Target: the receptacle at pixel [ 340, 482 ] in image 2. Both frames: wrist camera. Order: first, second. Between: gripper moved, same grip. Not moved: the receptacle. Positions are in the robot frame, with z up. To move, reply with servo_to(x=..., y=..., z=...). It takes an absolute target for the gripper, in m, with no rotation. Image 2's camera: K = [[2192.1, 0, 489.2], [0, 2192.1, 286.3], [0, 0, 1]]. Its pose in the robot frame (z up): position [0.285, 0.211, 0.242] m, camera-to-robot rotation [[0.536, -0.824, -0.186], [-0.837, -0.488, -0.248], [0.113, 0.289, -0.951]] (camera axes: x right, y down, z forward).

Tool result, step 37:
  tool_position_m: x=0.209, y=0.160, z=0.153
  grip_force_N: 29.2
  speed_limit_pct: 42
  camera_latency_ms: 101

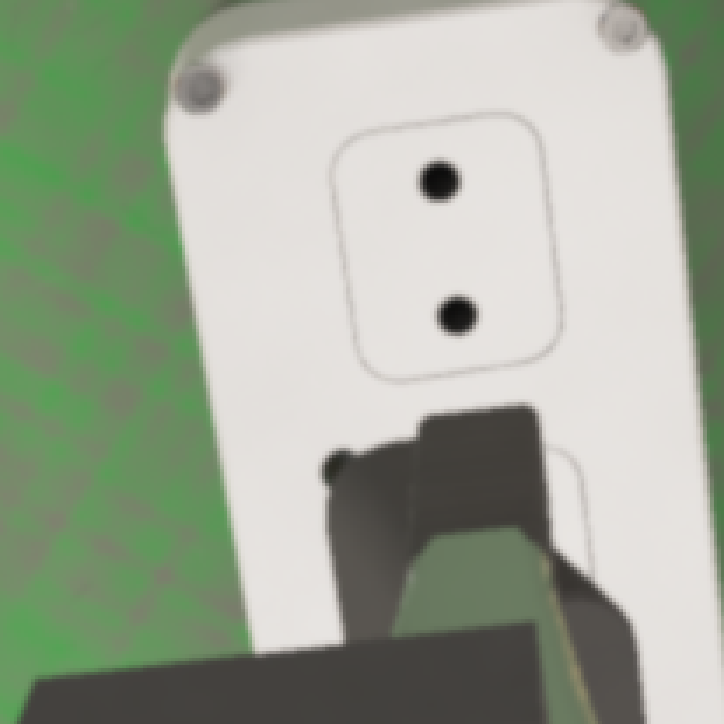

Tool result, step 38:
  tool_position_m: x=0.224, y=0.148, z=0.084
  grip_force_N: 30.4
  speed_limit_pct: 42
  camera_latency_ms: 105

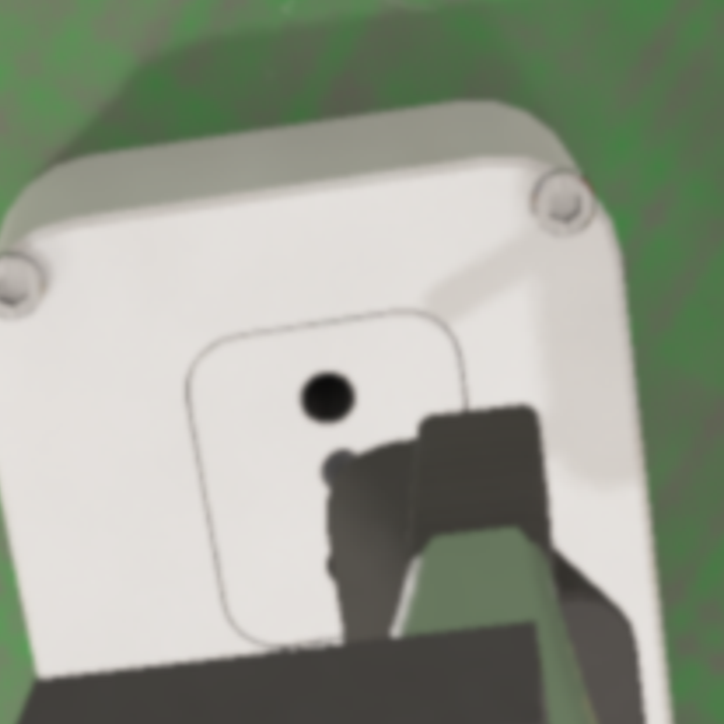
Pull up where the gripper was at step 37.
x=0.209, y=0.160, z=0.153
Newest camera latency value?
105 ms
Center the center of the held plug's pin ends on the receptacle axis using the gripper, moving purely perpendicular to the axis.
servo_to(x=0.224, y=0.148, z=0.084)
